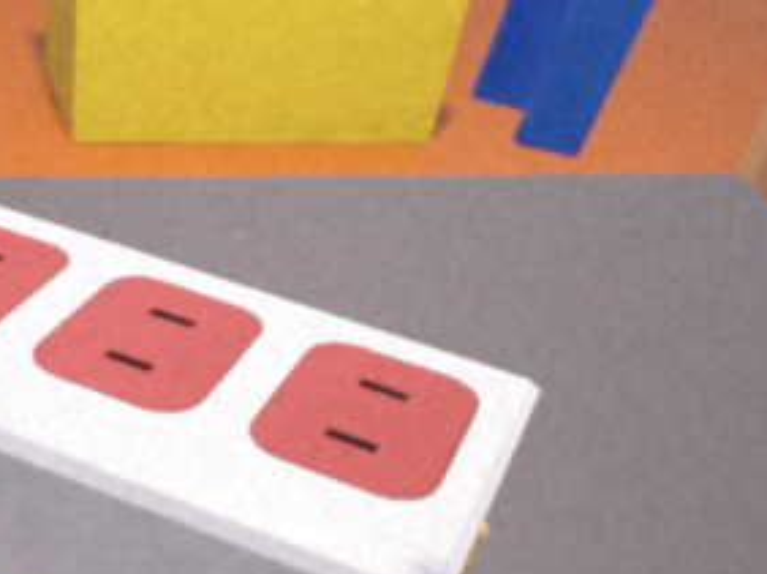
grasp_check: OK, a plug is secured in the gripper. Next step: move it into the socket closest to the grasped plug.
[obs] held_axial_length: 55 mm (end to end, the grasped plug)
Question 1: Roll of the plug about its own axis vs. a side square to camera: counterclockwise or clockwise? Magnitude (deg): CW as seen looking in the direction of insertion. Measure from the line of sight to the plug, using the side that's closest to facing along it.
27° counterclockwise
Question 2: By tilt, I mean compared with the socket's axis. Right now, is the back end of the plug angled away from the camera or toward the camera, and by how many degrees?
Away from the camera, 6 degrees
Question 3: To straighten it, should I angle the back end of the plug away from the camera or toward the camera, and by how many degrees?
Toward the camera, 6 degrees
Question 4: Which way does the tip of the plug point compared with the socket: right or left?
Left
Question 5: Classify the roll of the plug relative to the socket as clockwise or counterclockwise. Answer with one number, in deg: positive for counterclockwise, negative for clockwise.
31
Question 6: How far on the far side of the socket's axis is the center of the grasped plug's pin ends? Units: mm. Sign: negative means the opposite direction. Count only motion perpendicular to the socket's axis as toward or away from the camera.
-1.0
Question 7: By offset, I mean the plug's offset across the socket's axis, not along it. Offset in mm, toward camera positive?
1.0 mm
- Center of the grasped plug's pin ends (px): [520, 126]
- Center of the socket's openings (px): [367, 414]
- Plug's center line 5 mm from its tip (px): [545, 70]
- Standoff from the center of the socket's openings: 35.9 mm
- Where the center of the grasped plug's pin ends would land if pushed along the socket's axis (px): [416, 432]
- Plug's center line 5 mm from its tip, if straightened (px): [539, 70]
